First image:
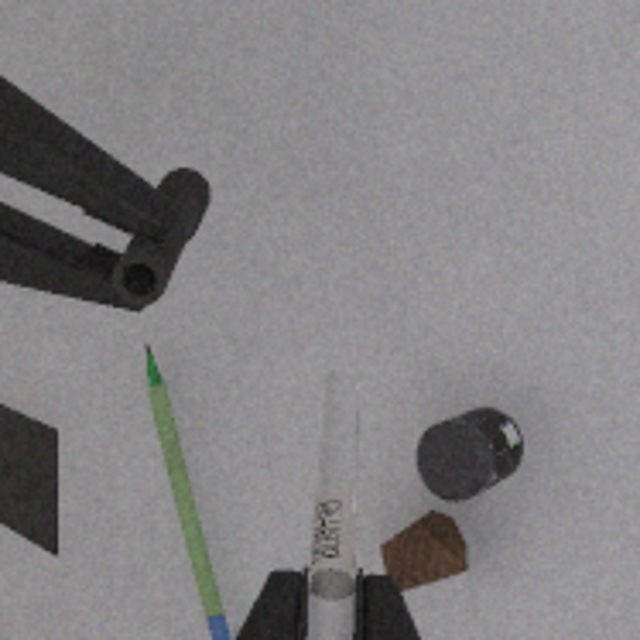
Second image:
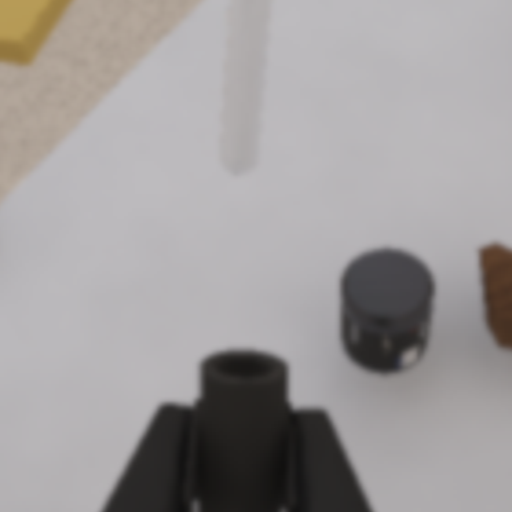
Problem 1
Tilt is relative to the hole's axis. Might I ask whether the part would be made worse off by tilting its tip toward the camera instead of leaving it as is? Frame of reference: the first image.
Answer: Yes
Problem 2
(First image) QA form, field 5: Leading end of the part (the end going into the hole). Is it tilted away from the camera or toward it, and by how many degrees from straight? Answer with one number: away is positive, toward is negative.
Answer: -3°
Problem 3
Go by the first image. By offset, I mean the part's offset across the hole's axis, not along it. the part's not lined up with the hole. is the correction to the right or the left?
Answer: to the left
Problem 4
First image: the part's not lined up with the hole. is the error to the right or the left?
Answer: to the right
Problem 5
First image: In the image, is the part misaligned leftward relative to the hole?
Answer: No
